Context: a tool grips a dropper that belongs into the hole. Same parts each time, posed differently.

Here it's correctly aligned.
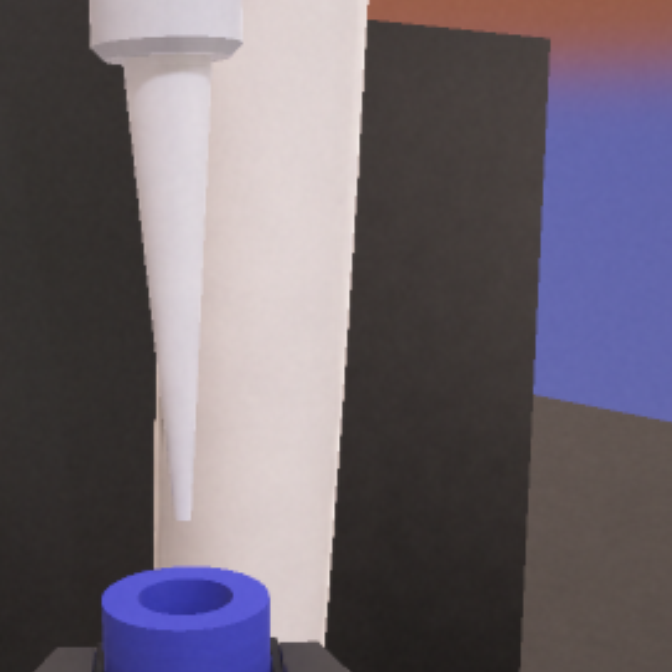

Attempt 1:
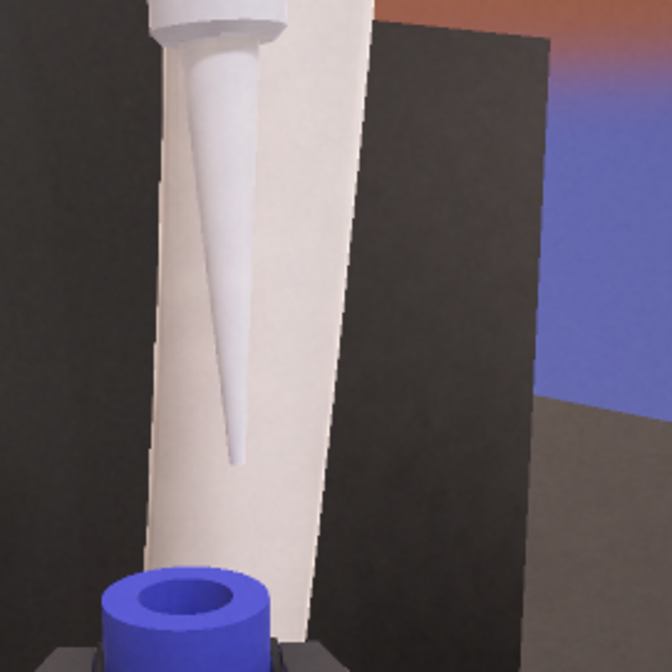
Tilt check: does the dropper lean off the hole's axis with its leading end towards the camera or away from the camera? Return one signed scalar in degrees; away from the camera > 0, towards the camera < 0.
-1
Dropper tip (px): [237, 463]
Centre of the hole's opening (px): [185, 596]

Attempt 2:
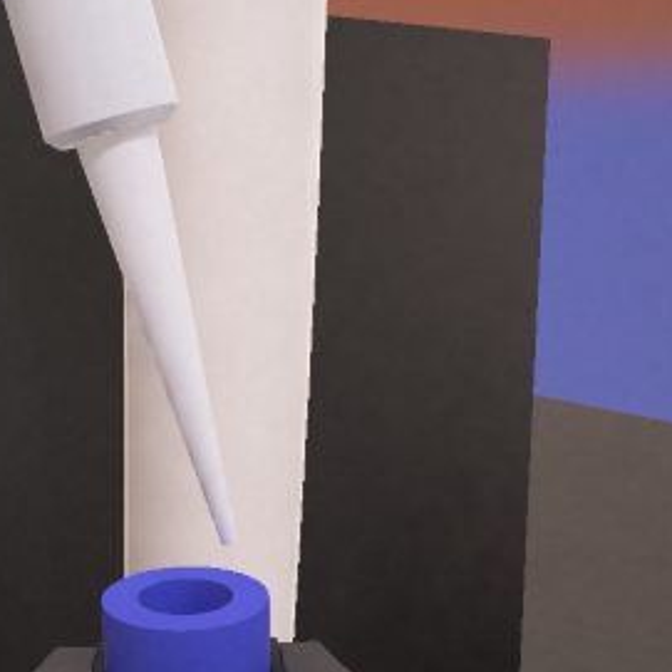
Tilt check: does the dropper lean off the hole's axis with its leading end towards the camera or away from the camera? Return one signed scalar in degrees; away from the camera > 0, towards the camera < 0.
-1
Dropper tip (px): [229, 542]
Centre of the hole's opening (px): [185, 596]

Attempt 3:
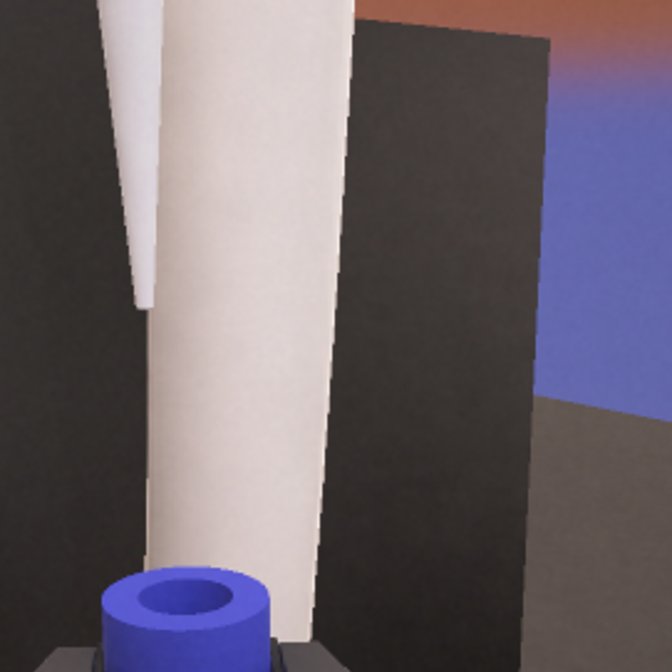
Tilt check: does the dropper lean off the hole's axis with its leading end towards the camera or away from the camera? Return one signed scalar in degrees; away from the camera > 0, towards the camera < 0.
3
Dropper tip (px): [144, 306]
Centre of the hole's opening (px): [185, 596]

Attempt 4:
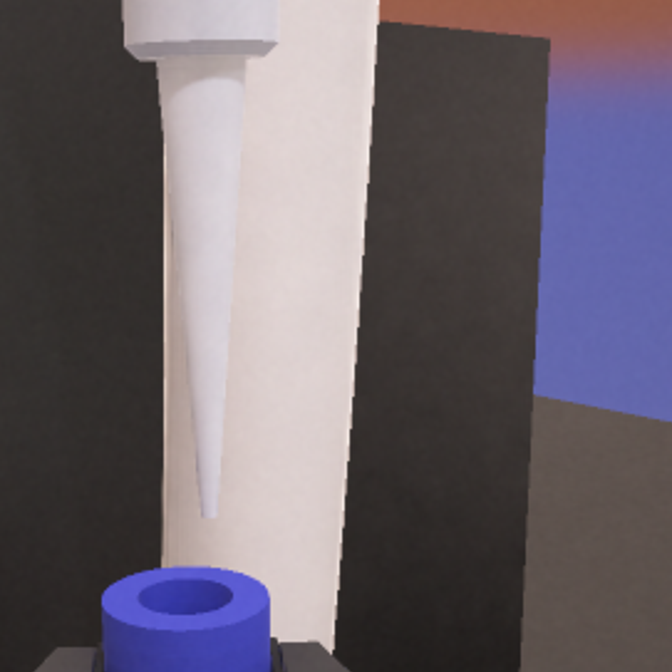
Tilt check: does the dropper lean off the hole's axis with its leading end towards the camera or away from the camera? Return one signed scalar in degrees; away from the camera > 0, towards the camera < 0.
3
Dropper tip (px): [209, 515]
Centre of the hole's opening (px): [185, 596]

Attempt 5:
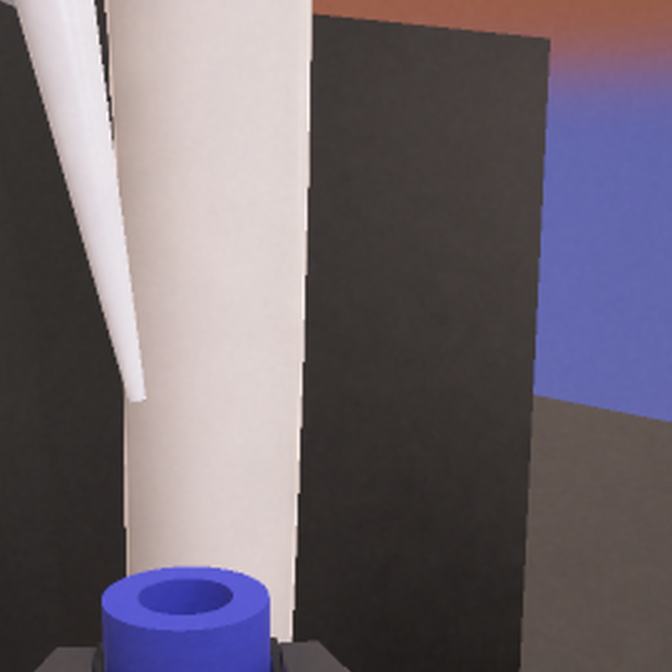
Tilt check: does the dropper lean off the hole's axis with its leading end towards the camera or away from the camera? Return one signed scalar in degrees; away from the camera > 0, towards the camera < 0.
-15
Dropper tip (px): [137, 401]
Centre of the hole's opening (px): [185, 596]

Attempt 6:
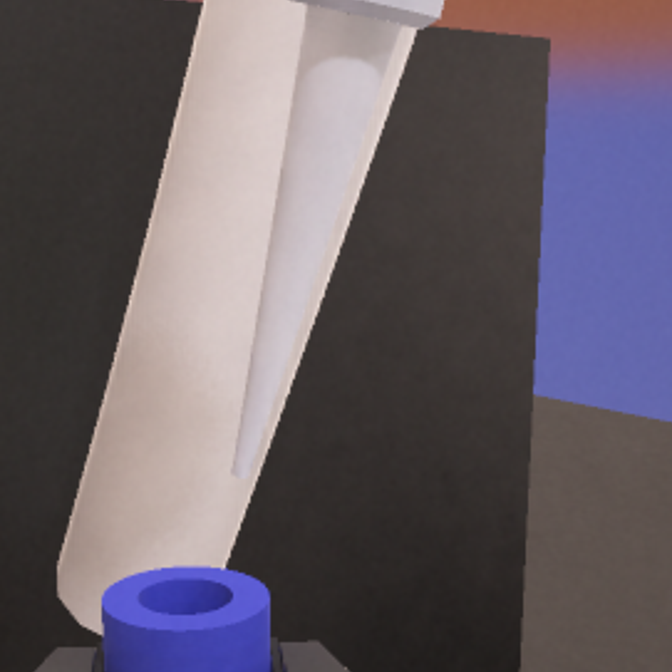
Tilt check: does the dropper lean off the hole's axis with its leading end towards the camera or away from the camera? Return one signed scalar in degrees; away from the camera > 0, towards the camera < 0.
10
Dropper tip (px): [240, 474]
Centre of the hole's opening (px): [185, 596]
